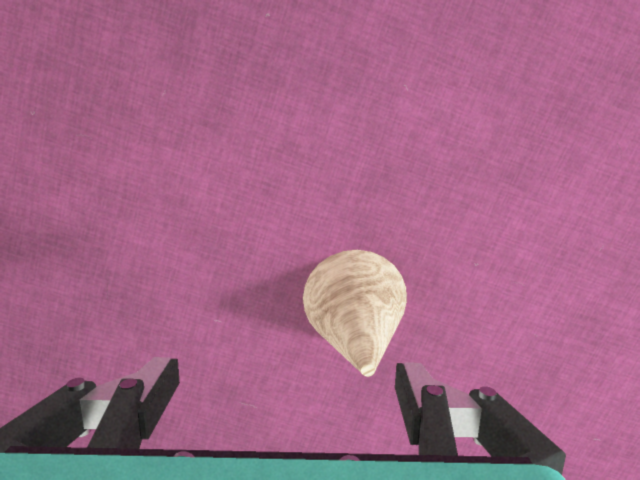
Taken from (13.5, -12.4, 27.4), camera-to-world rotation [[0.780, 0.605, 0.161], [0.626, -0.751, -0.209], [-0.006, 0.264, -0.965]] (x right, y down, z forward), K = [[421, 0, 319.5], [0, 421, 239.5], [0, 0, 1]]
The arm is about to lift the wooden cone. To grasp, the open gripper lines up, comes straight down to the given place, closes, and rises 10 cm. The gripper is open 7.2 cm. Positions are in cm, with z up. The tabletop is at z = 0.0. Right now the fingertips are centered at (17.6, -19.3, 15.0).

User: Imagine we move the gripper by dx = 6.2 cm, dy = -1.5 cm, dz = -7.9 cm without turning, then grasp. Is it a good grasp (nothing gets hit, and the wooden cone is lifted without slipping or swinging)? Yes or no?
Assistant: No

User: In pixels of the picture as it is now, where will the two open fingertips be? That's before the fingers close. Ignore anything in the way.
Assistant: (306, 371) and (438, 374)
